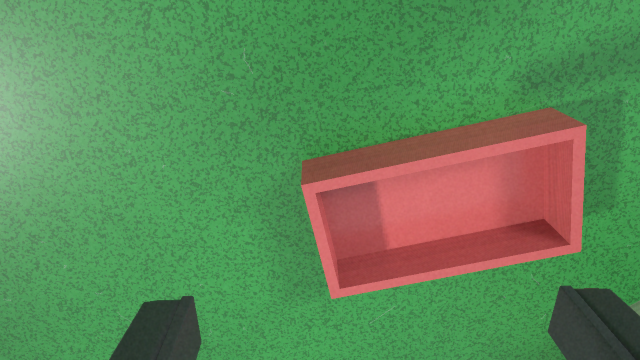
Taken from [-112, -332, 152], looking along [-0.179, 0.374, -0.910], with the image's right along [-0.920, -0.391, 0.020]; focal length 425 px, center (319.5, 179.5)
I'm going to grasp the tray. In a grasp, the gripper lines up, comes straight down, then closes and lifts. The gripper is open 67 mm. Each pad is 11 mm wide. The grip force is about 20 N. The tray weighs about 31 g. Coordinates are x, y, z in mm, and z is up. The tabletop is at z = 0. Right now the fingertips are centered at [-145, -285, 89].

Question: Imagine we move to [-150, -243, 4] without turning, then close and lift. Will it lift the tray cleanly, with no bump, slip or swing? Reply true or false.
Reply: false

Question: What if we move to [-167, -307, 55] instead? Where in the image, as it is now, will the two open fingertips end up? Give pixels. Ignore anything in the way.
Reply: [340, 183] and [604, 176]

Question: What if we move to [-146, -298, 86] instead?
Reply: [228, 255] and [588, 246]

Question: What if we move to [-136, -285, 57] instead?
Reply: [191, 217] and [455, 210]

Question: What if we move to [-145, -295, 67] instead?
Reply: [234, 215] and [527, 208]

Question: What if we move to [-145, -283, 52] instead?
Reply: [229, 225] and [476, 218]
